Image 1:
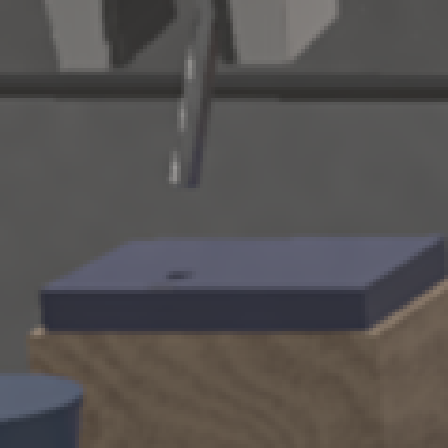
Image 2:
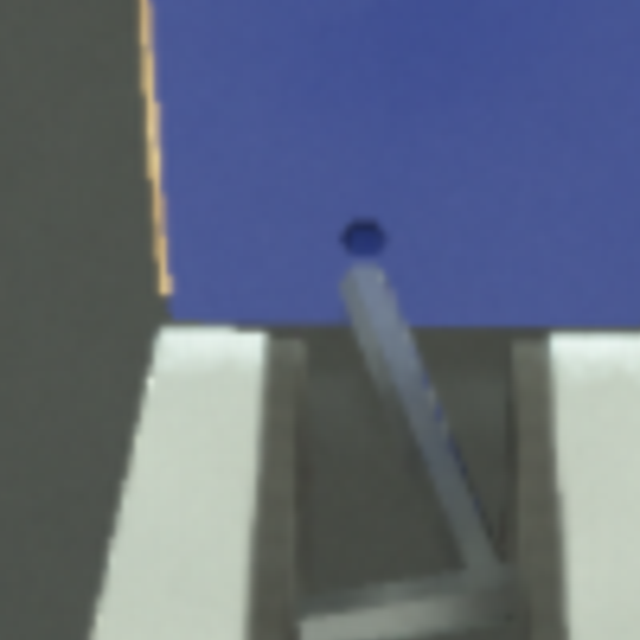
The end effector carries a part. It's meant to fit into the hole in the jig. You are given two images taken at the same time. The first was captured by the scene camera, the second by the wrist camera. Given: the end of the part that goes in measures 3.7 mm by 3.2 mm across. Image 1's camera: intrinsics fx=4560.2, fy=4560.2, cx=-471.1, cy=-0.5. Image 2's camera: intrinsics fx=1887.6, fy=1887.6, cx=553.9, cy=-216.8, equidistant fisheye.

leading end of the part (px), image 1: [185, 184]
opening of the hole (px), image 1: [180, 275]
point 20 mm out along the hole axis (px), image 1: [165, 120]
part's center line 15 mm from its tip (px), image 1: [201, 71]
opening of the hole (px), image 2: [364, 239]
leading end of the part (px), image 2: [362, 281]
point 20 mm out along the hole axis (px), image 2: [357, 401]
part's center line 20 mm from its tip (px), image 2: [431, 458]
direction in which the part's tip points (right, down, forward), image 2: [-0.30, -0.36, 0.88]
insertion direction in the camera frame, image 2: [-0.06, -0.36, 0.93]
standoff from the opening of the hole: 11 mm
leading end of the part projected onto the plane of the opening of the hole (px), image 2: [366, 198]
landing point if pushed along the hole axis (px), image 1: [192, 269]
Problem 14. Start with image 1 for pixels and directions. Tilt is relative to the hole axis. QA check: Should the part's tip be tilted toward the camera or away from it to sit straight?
The tip should be tilted 6° toward the camera.
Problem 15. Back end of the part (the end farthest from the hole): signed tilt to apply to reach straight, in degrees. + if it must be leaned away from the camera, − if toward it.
6°
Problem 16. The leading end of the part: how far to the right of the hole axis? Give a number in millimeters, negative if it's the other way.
2
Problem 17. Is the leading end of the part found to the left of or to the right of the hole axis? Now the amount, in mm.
2 mm right
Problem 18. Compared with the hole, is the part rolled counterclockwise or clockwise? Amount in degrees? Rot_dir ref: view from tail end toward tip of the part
Can't tell exactly from this view: somewhere between 33 degrees clockwise and 5 degrees counterclockwise. A closer look or another angle would help.
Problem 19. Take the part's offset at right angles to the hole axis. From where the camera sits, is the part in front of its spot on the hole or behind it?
behind
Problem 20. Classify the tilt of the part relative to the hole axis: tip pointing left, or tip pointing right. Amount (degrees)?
13 degrees left
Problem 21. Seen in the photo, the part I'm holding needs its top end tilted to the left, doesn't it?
Yes
